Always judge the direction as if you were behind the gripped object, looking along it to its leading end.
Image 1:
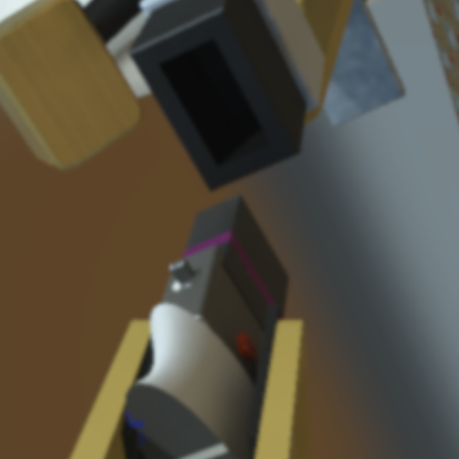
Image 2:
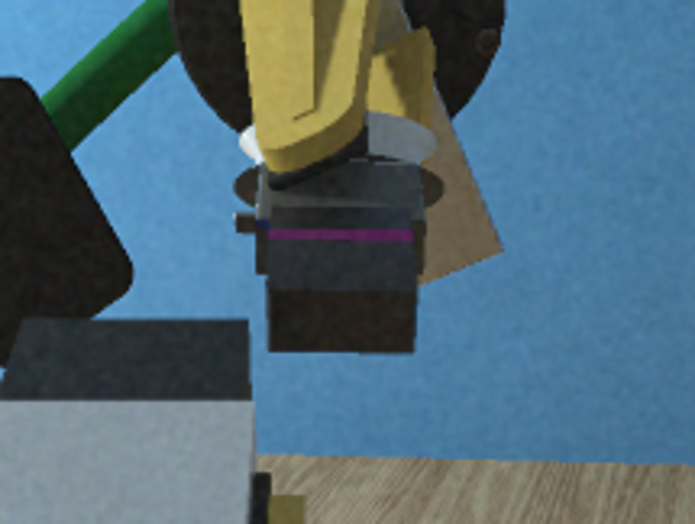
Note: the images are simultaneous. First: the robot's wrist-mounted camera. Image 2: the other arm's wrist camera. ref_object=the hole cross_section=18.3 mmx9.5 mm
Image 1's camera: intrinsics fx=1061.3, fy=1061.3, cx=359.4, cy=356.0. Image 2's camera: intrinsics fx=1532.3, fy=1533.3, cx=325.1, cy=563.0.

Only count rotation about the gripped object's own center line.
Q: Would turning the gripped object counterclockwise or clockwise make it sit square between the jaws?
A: clockwise
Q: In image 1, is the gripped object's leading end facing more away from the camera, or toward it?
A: away
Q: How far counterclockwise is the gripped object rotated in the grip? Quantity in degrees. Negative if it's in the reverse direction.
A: 25
